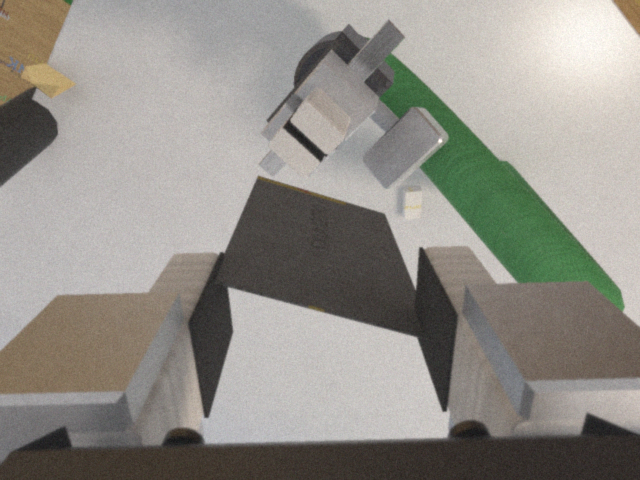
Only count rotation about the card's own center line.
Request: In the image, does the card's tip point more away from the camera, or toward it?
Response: away

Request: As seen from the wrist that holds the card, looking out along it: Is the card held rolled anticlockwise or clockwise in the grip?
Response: clockwise

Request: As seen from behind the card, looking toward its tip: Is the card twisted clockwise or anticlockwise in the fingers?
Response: clockwise

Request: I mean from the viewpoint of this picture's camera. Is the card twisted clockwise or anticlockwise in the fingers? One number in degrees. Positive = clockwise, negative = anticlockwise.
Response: 19
